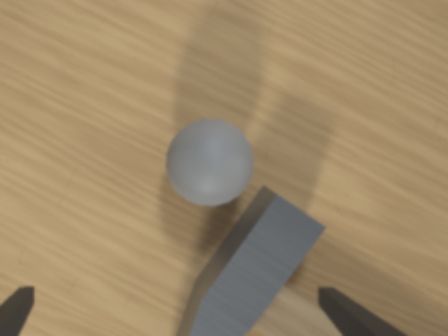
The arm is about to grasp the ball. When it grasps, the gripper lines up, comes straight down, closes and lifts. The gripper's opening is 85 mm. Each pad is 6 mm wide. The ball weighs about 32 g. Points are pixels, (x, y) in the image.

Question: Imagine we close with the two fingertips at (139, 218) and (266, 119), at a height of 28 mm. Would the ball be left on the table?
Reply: No.
